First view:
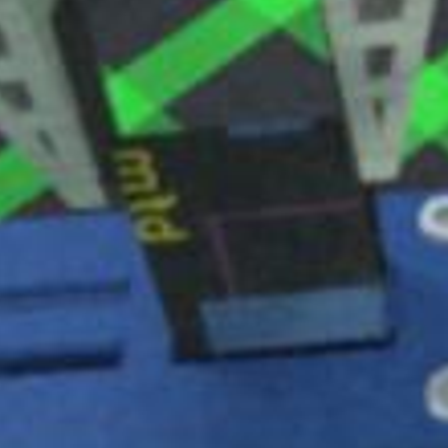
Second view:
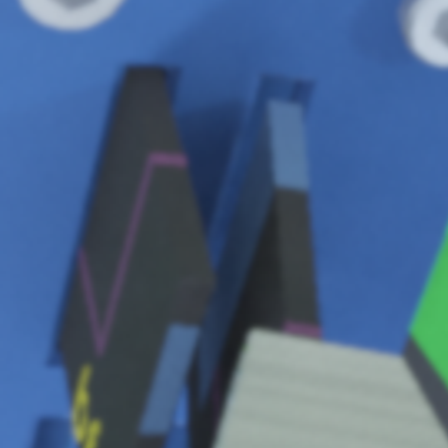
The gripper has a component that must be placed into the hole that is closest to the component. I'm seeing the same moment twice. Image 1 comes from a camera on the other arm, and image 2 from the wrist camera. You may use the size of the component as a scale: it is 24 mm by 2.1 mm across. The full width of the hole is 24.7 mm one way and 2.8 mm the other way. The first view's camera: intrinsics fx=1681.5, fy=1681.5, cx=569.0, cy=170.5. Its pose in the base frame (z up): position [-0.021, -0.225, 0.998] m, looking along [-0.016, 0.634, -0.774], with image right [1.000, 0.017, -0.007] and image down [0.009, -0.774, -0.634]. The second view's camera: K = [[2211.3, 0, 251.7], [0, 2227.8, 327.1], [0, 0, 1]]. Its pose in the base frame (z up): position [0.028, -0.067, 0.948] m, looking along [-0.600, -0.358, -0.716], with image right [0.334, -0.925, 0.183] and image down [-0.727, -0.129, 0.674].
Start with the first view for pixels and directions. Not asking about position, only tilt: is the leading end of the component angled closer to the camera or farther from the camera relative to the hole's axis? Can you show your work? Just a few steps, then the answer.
Leading end at (282, 339)
30 mm back along its center line: (232, 145)
If it were straight, that would be at (241, 173)
The difference has a component of 31.6 px farther from the camera
At about 7.43 px/mm, that's 31.6 / 7.43 = 4.3 mm
Its rear end leans asin(4.3 / 30) = 8° that way, so its leading end points closer to the camera
Final answer: Closer
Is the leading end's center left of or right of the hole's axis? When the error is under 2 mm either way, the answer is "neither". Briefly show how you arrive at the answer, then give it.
Leading end at (282, 339), hole at (284, 342)
Gap along the axis ≈ 0.7 mm
Pushed straight in, it lands at (283, 342)
Its miss has a component of 0.4 px left
Scale that way ≈ 8.87 px/mm
Offset = 0.4 / 8.87 = 0.0 mm
Final answer: neither
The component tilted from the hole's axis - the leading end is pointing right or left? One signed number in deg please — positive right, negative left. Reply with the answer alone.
0
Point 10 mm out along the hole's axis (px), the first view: (271, 292)
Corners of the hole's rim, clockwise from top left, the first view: (176, 340), (391, 324), (391, 344), (175, 361)
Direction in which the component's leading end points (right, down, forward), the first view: [0.06, 0.73, 0.68]
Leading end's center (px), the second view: (239, 240)
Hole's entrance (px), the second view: (238, 233)
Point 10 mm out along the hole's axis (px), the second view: (266, 334)
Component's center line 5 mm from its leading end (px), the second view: (242, 291)
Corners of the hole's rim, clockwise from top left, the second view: (263, 83), (304, 87), (216, 368), (178, 366)
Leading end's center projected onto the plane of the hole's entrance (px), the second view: (238, 234)
